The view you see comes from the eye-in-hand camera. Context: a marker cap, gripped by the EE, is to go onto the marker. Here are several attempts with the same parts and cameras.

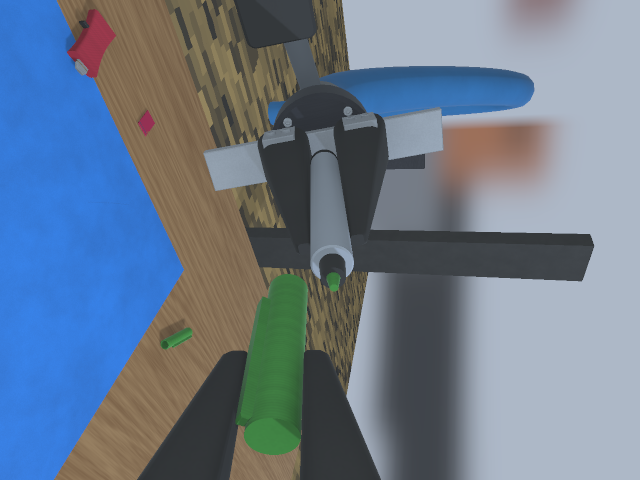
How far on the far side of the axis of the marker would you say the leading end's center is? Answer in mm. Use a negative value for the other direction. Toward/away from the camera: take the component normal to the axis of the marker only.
-0.2
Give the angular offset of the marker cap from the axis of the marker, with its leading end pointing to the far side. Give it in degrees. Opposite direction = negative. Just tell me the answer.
-1
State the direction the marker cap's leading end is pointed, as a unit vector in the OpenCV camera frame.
[0.00, -0.50, 0.87]

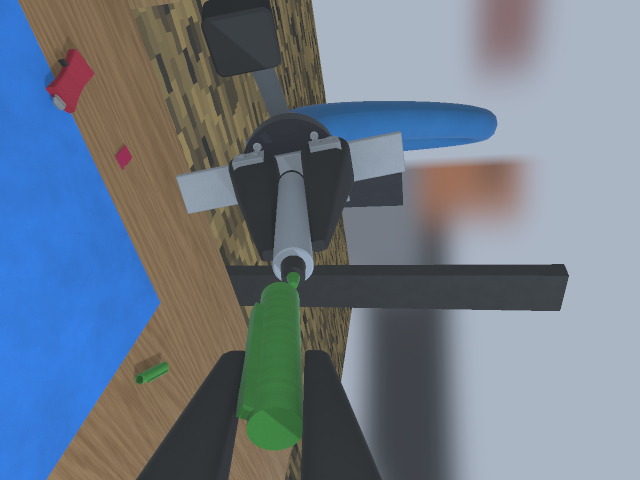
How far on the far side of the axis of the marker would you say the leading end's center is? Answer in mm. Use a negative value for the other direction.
0.0
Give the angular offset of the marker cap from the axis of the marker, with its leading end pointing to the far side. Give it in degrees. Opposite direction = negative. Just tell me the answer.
0
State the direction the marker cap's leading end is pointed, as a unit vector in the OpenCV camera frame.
[-0.06, -0.40, 0.91]

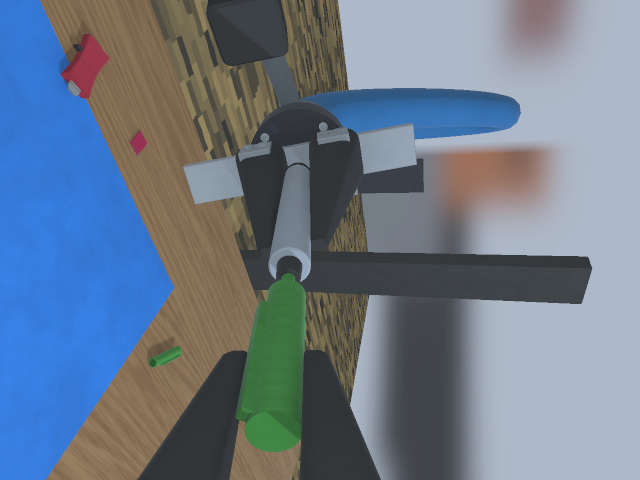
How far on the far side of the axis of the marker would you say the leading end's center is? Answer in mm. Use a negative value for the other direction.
0.0
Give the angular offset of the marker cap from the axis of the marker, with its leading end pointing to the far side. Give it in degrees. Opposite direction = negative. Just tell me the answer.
0
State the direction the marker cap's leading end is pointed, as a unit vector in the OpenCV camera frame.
[-0.01, -0.43, 0.90]

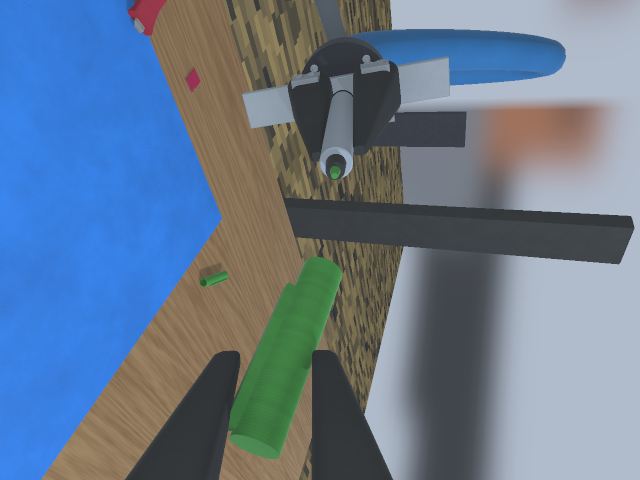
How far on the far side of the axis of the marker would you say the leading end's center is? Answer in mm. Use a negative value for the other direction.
2.5
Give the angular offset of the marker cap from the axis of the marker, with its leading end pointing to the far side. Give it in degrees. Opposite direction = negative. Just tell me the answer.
-17
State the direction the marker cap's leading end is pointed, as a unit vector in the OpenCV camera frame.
[0.30, -0.71, 0.64]

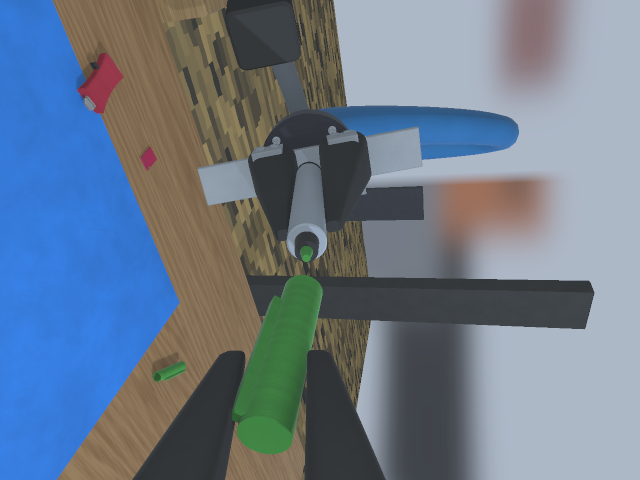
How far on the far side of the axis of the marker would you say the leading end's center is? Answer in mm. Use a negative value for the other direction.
4.1
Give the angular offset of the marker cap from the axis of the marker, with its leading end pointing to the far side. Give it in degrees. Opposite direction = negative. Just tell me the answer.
-8
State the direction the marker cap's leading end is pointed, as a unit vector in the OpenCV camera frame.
[0.13, -0.49, 0.86]

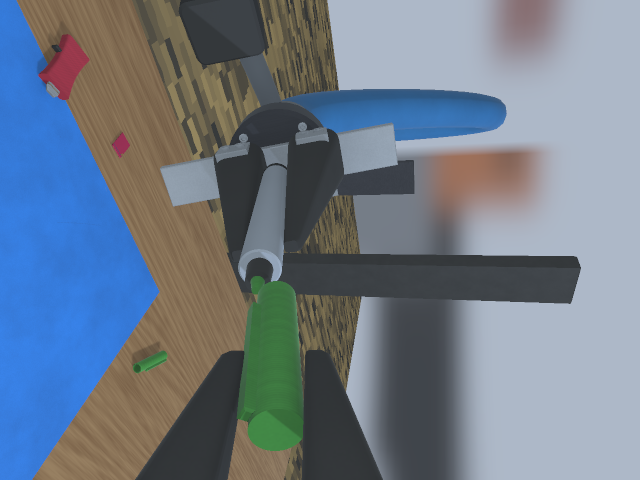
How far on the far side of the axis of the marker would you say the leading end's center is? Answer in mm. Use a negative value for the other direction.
0.9
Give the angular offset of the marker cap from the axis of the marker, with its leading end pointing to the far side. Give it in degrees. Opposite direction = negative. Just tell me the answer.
1
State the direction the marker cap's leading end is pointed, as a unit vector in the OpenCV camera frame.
[-0.09, -0.42, 0.91]
